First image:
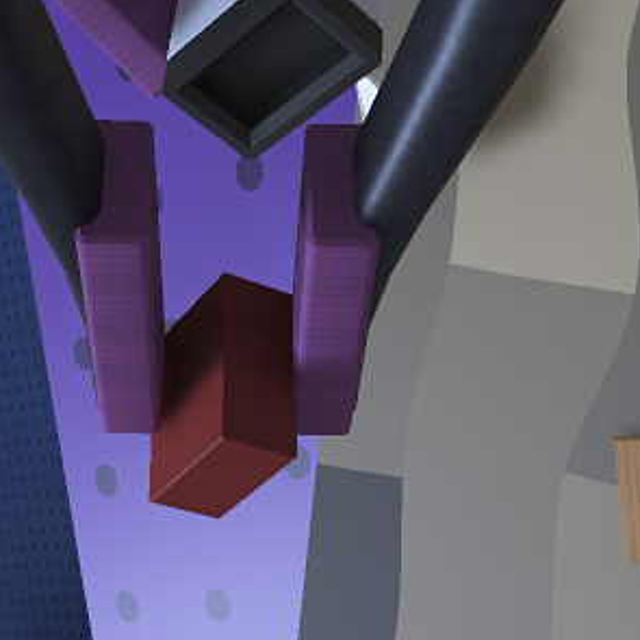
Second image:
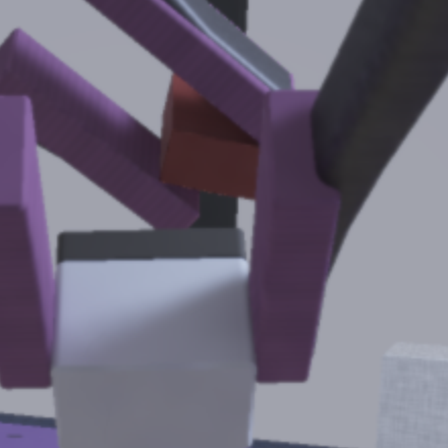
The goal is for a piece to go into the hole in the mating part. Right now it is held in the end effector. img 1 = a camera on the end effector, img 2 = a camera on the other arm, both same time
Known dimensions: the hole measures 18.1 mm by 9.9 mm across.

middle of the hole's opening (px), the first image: (269, 76)
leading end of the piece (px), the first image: (222, 319)
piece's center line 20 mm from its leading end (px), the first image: (221, 472)
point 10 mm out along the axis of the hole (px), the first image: (263, 132)
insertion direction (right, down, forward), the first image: [0.07, -0.79, 0.61]
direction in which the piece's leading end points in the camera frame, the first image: [-0.01, -0.87, 0.49]
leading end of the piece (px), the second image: (221, 167)
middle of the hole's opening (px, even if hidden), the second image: (151, 275)
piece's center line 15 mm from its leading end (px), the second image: (220, 119)
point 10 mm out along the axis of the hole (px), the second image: (150, 224)
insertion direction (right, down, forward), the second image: [0.02, 0.75, -0.66]
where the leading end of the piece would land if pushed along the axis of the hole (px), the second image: (232, 305)
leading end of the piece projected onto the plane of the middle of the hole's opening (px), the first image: (245, 148)
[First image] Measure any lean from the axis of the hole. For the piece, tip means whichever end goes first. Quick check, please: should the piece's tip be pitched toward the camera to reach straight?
No
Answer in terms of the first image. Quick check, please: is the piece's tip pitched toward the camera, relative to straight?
Yes
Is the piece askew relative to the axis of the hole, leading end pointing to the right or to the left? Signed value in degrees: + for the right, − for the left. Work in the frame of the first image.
-5.6
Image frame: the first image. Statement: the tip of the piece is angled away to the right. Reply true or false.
false
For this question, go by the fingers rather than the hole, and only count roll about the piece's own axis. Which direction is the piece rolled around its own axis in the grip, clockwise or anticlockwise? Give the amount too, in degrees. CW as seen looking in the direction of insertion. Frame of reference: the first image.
clockwise, 28.6°
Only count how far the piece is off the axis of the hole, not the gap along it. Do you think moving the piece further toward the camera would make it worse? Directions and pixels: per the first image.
No
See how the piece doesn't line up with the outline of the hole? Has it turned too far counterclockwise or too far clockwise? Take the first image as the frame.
counterclockwise
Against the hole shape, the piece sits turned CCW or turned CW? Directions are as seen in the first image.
CCW
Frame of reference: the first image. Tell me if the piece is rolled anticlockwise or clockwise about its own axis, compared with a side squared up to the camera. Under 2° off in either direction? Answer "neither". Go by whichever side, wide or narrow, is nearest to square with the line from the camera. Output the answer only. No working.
clockwise
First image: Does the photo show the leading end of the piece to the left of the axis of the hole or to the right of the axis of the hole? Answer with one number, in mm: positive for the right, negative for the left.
-1.9
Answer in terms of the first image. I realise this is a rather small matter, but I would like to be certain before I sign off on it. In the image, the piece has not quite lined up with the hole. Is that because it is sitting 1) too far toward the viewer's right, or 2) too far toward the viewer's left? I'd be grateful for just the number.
2
